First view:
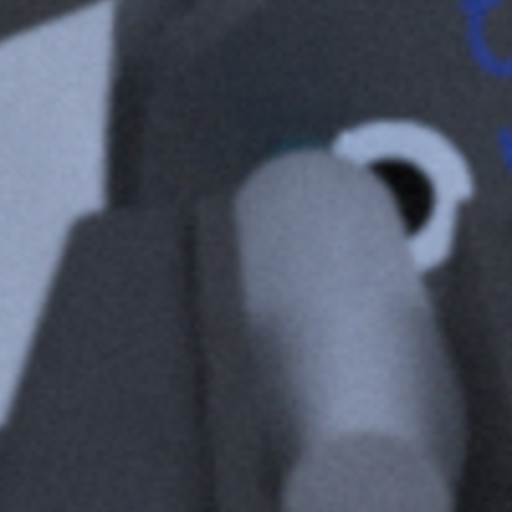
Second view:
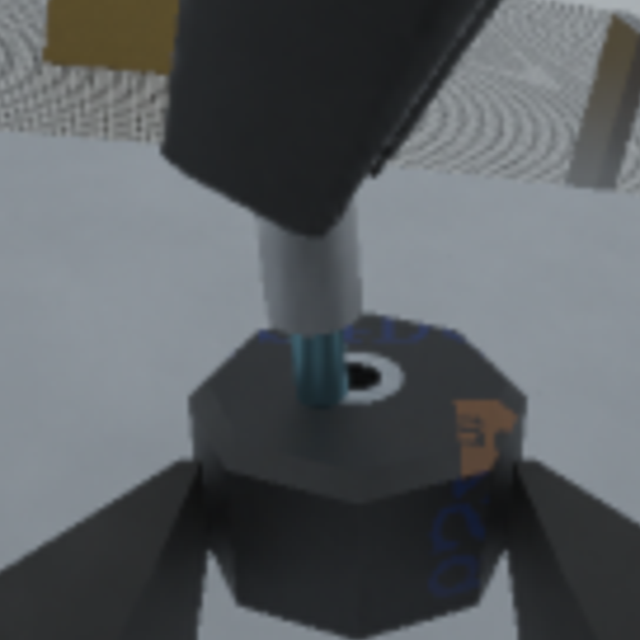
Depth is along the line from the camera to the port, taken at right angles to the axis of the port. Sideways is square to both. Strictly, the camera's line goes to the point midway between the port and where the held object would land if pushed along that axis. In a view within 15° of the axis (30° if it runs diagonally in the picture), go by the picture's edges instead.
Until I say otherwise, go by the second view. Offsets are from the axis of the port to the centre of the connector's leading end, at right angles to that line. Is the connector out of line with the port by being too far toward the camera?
Yes
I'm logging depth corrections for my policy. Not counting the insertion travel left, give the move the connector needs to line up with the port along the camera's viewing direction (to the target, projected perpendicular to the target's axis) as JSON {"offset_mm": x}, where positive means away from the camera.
{"offset_mm": 5}
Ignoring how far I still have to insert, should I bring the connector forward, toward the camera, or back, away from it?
I should bring it back.
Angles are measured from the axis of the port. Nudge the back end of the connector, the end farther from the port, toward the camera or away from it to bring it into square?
Away from it
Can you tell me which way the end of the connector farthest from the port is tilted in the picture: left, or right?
Left
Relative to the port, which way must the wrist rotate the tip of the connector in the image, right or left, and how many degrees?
Left, 3 degrees
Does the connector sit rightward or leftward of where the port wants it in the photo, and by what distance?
Leftward, 3 mm
